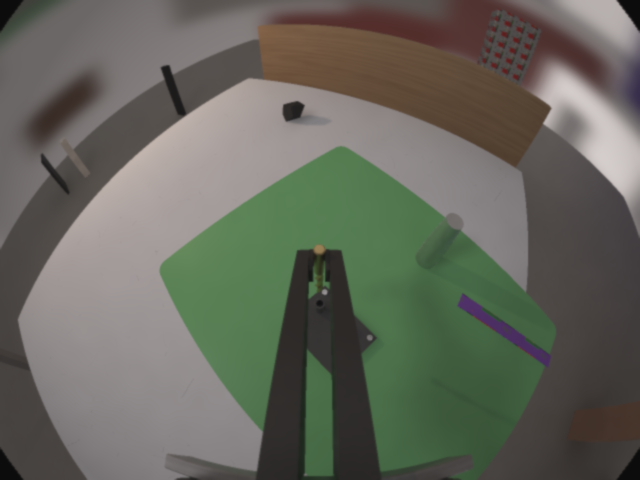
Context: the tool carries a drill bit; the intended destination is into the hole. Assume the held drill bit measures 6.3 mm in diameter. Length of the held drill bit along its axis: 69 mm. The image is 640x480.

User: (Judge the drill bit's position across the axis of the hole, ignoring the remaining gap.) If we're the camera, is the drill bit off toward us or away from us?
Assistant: away from us

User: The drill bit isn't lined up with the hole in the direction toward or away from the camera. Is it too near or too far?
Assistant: Too far

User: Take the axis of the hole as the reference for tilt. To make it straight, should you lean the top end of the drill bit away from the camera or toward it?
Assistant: away

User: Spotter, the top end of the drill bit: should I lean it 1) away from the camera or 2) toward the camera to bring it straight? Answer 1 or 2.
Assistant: 1

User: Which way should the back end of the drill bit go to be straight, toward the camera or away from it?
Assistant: Away from the camera, by 2°.
